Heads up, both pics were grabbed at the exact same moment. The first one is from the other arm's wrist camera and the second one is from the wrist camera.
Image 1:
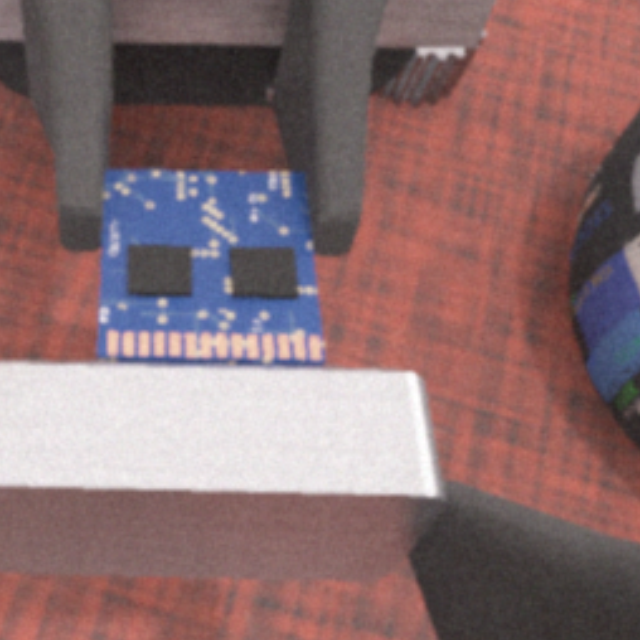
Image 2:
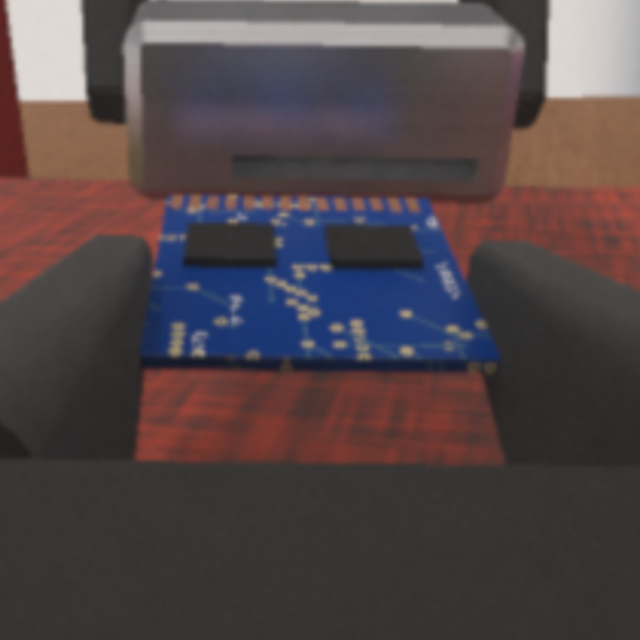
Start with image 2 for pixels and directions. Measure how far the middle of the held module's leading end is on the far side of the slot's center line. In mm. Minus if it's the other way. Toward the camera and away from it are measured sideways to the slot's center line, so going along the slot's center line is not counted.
-2.0
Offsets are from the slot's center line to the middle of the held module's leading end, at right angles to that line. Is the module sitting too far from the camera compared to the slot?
No
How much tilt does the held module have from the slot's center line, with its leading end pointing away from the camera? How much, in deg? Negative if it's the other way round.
0
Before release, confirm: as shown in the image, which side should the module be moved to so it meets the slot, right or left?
Right
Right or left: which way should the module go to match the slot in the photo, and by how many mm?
Right, 7.4 mm
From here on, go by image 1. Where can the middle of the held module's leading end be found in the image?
(210, 362)
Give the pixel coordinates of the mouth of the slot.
(149, 438)
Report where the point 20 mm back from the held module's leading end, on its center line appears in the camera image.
(206, 246)
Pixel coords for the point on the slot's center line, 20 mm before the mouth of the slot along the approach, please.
(151, 310)
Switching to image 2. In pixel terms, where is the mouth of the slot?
(354, 168)
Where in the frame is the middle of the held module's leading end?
(297, 202)
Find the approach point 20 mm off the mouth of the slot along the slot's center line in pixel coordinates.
(375, 235)
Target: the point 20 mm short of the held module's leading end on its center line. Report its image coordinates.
(308, 284)
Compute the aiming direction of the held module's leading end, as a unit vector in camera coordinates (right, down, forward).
[0.00, -0.43, 0.90]
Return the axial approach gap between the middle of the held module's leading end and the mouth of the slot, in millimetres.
11.5
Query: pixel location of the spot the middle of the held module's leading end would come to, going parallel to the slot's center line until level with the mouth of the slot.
(292, 166)
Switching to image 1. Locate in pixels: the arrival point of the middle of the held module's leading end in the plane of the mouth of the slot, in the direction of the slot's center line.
(212, 439)
